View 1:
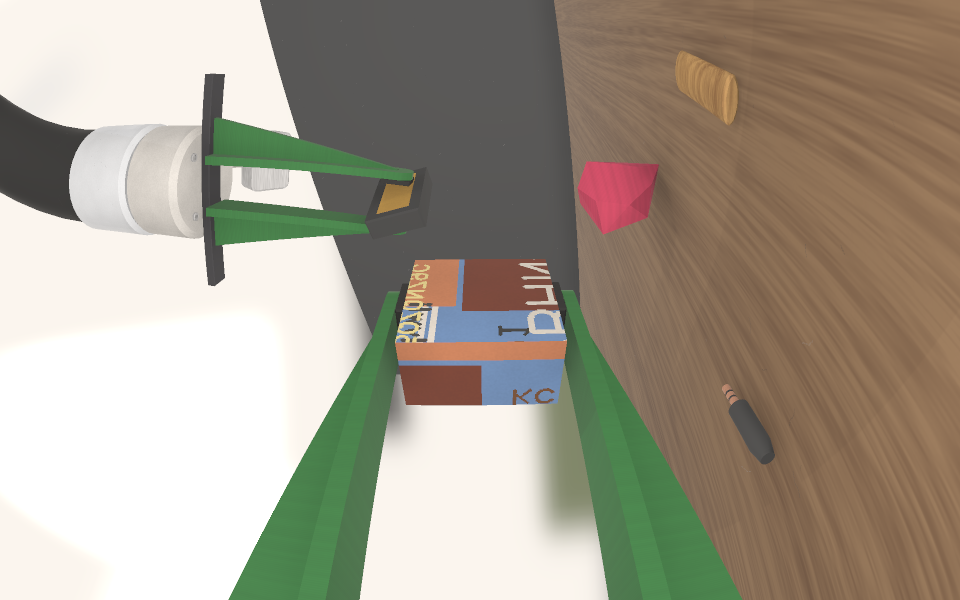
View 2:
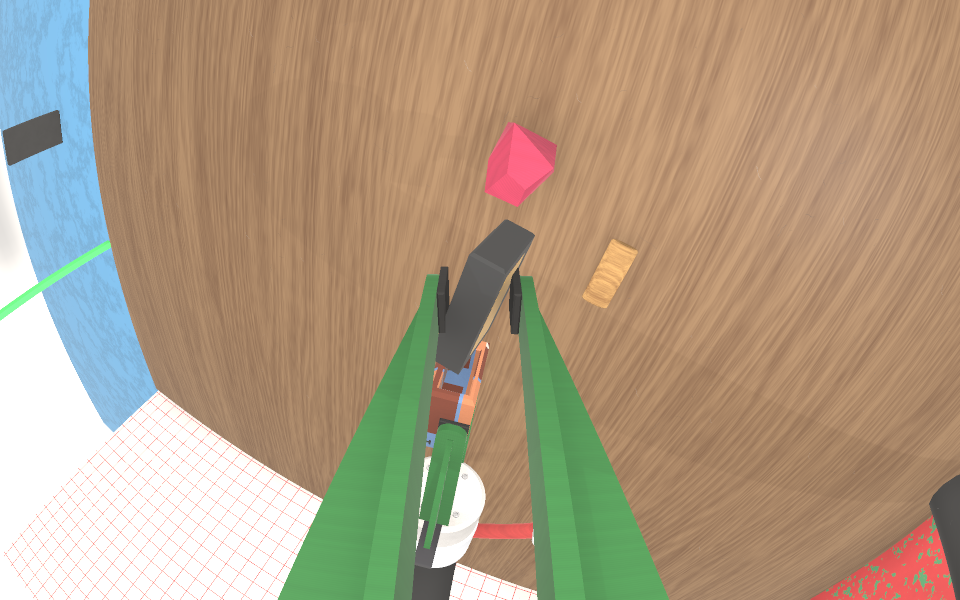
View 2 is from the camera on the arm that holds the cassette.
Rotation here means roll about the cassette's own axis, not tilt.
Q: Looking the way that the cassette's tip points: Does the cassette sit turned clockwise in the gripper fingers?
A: yes
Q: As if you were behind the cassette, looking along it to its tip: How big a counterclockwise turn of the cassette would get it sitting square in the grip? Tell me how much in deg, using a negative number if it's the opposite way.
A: 24
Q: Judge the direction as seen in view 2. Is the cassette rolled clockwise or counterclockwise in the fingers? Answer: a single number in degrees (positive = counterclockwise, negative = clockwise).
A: -24
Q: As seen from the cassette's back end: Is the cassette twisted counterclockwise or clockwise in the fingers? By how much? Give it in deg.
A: 24° clockwise
